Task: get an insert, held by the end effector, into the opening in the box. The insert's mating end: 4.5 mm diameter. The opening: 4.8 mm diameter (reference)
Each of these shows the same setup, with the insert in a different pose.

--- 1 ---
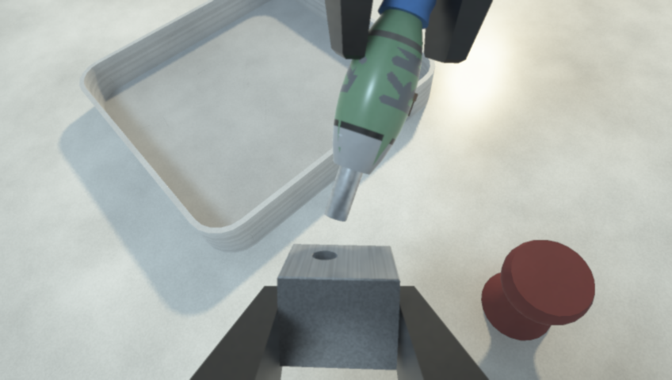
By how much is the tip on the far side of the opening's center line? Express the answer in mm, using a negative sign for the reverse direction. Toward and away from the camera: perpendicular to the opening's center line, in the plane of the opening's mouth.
1.2

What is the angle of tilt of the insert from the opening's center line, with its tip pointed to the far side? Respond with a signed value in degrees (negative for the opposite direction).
-2
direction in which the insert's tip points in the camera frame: [-0.32, 0.94, 0.14]

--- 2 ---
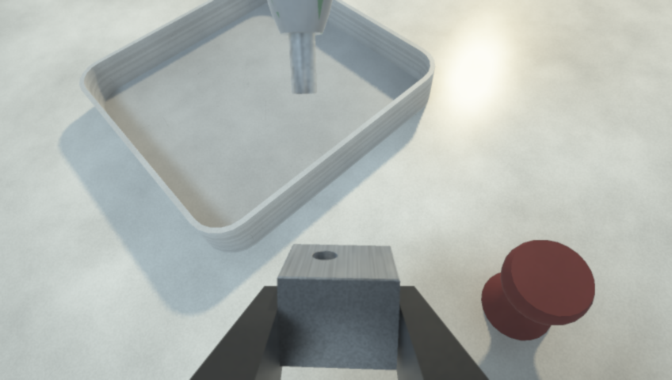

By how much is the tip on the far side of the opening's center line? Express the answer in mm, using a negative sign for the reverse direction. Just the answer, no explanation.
1.8

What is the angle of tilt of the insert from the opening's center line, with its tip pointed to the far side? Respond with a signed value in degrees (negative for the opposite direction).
6
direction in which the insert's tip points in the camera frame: [0.02, 0.95, 0.30]

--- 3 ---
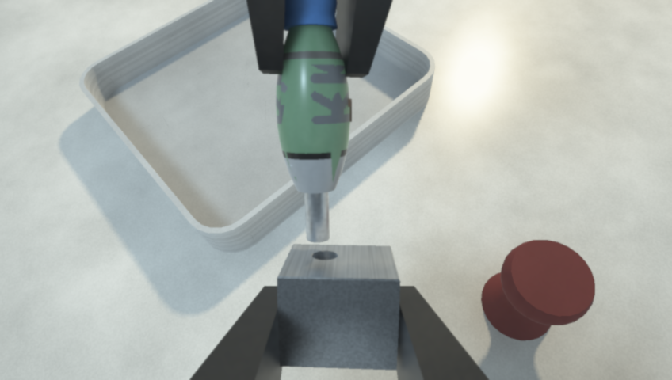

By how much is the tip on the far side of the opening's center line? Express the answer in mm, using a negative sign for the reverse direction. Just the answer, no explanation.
1.5

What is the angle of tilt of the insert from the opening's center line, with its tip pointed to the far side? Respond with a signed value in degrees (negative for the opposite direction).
2
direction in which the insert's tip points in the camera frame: [0.02, 0.97, 0.24]

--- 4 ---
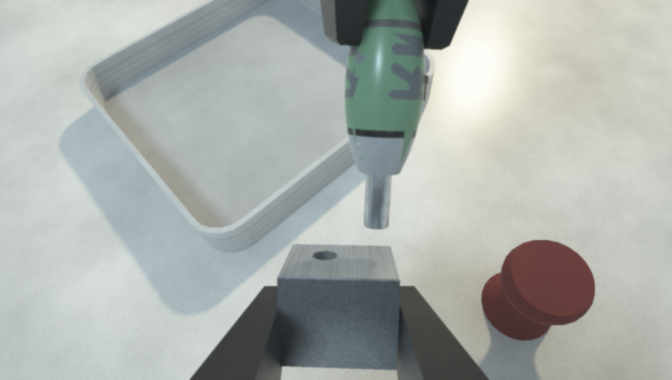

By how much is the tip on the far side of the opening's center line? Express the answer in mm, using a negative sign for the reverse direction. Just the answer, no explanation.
-2.6

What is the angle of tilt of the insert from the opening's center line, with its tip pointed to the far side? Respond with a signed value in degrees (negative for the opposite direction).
2
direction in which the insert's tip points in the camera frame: [-0.03, 0.97, 0.23]
